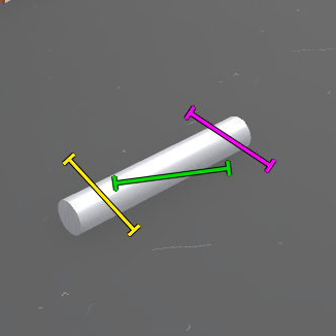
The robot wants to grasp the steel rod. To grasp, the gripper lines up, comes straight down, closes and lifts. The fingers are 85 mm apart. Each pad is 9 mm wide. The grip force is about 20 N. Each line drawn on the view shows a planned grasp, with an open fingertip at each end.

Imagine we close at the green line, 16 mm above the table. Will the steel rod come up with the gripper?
No.
